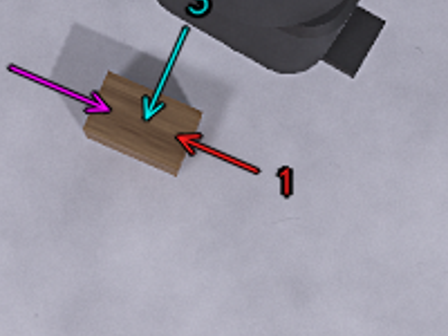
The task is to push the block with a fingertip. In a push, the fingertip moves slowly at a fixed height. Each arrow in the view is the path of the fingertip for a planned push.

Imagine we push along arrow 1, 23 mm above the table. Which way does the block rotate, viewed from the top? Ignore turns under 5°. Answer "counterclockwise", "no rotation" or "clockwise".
no rotation
